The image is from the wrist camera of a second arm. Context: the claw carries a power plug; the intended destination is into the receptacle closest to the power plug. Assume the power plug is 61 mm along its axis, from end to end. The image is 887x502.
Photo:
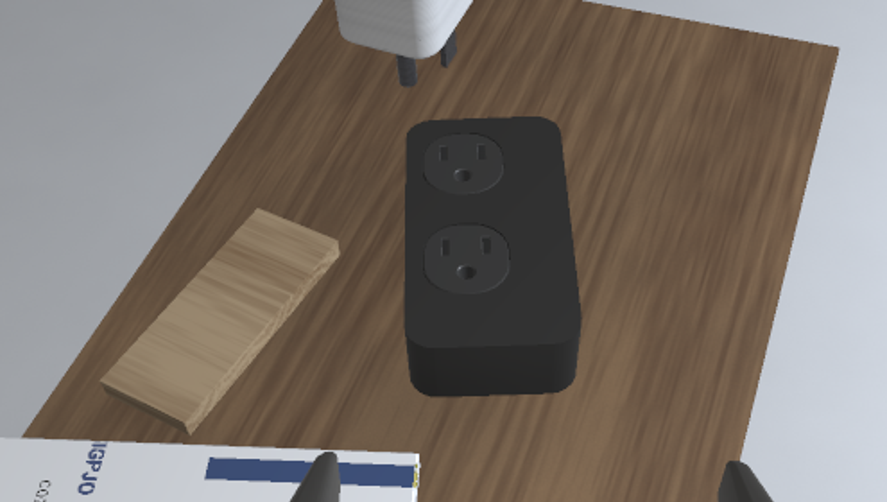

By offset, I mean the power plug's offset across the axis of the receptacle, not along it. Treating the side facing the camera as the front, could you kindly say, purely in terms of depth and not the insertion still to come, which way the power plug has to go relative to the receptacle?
Toward the front
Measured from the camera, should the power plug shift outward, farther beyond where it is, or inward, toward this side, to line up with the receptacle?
Inward
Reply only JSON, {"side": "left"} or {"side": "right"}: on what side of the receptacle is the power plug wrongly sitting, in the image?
{"side": "left"}
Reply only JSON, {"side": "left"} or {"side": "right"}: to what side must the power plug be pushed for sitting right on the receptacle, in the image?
{"side": "right"}
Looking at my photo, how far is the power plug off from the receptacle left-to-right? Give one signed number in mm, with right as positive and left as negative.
-10.7 mm
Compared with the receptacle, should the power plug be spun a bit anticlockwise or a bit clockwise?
anticlockwise
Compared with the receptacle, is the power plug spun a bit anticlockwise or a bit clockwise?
clockwise
